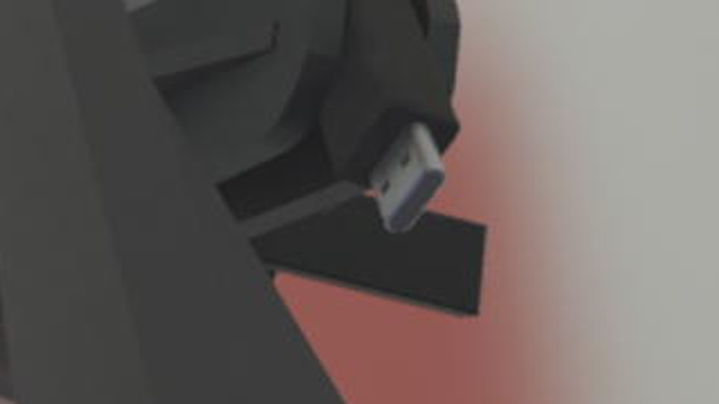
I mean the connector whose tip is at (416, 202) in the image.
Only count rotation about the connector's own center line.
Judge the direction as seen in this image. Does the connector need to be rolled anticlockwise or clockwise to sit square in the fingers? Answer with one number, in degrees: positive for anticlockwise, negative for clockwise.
5

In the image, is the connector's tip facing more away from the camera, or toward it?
toward

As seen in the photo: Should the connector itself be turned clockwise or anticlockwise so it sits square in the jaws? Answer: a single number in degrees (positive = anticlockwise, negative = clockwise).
5
